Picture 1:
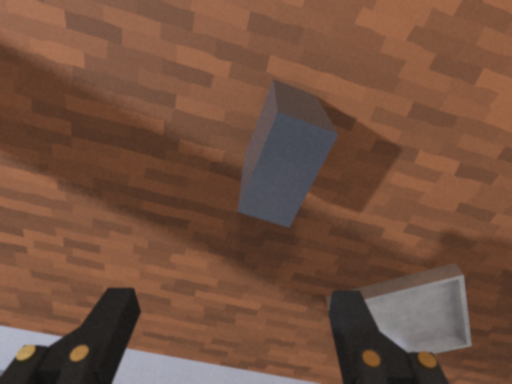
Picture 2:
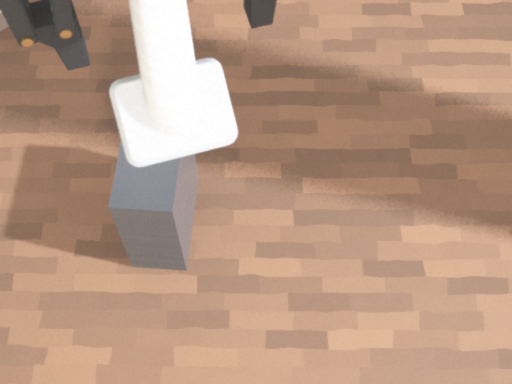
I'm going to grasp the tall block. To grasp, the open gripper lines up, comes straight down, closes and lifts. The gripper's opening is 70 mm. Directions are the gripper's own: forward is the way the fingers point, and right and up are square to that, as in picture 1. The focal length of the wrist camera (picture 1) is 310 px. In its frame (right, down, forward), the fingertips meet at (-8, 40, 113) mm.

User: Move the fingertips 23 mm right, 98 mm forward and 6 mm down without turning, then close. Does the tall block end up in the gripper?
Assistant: Yes.

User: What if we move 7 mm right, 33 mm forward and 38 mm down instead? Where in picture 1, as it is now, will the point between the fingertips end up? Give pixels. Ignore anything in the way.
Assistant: (255, 299)

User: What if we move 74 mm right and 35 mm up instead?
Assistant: (474, 226)

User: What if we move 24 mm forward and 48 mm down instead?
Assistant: (241, 327)

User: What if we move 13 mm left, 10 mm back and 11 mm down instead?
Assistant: (197, 345)

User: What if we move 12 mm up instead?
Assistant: (232, 278)

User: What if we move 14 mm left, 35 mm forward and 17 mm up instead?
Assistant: (206, 209)
